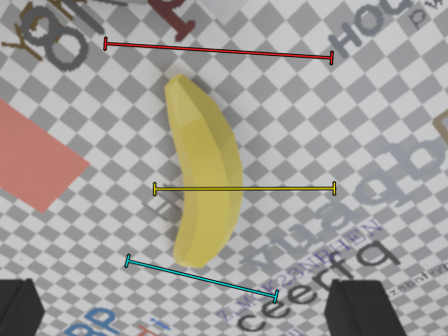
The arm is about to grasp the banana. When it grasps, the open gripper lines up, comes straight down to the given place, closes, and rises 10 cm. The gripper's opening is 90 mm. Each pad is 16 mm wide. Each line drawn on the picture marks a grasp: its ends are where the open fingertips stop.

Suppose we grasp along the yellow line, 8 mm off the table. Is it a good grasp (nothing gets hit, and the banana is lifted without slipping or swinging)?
Yes.
